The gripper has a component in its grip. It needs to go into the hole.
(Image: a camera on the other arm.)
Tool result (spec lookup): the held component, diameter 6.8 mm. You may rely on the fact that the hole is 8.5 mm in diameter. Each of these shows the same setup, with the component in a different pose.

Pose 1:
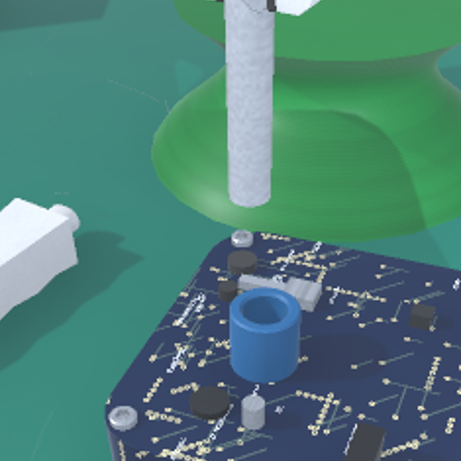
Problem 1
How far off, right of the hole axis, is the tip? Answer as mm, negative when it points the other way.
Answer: -2.8
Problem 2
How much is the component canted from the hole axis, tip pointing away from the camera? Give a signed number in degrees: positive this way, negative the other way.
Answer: 0
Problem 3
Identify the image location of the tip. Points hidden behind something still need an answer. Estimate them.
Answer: (249, 195)

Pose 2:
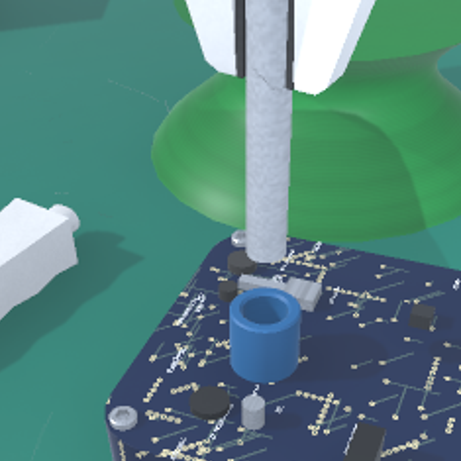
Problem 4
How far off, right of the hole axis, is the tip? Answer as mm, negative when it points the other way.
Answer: 0.0
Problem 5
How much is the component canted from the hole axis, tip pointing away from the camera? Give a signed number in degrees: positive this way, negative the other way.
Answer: 0
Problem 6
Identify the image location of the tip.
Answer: (266, 251)
